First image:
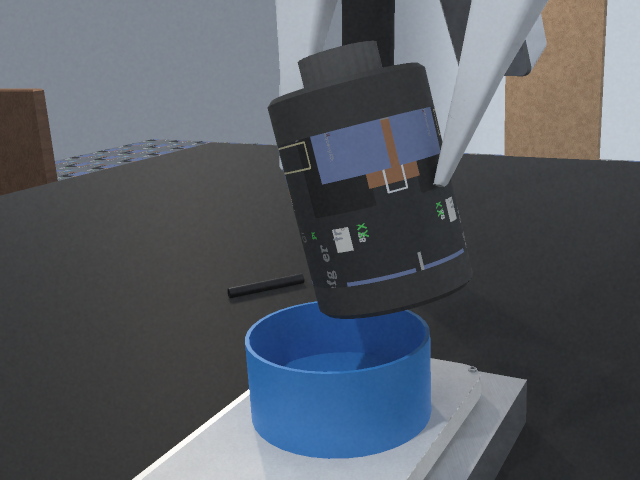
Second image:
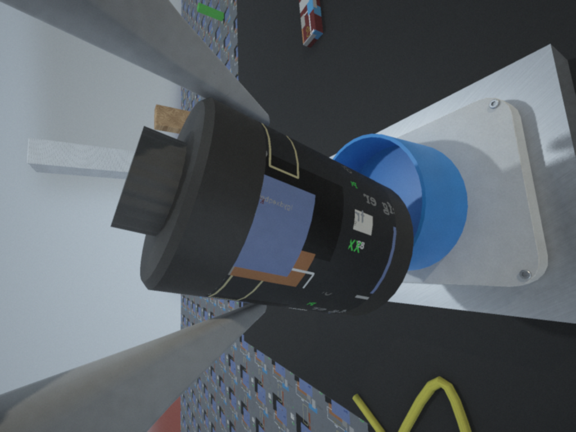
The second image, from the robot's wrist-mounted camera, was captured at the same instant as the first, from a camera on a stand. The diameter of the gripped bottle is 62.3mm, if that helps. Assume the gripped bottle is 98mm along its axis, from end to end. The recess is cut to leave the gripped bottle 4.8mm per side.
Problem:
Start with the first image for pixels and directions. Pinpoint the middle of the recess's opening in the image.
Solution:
[337, 332]

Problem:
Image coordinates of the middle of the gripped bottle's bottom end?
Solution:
[396, 295]

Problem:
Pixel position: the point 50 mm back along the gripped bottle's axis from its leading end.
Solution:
[366, 173]

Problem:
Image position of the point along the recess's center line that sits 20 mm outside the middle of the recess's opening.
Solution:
[334, 286]

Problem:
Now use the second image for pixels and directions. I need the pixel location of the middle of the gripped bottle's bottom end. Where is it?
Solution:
[355, 246]

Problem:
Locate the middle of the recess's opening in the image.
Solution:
[360, 204]

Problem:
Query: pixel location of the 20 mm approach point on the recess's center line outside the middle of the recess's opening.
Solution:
[332, 203]

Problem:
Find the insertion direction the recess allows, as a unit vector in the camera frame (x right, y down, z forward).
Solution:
[0.85, 0.02, 0.53]

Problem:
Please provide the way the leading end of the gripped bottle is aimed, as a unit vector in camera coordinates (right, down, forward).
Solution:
[0.82, 0.27, 0.51]

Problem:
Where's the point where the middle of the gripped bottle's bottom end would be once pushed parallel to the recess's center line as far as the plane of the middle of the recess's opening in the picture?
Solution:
[378, 245]

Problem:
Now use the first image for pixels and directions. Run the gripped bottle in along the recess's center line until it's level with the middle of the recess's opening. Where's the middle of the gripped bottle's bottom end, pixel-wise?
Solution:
[397, 332]

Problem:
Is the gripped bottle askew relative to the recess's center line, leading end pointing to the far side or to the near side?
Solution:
near side

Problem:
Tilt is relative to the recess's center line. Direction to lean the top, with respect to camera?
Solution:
Toward the camera.

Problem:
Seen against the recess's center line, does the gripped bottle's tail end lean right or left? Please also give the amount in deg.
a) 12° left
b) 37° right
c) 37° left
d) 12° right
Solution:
a

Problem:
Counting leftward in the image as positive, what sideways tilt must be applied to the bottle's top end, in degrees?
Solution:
-12°

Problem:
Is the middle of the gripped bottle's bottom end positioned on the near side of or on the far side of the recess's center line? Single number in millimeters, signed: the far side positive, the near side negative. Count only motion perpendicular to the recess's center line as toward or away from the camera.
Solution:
-2

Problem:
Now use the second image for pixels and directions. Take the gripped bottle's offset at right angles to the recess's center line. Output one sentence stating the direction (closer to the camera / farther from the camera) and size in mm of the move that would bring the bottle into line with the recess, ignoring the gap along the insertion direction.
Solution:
Move it 12 mm farther from the camera.
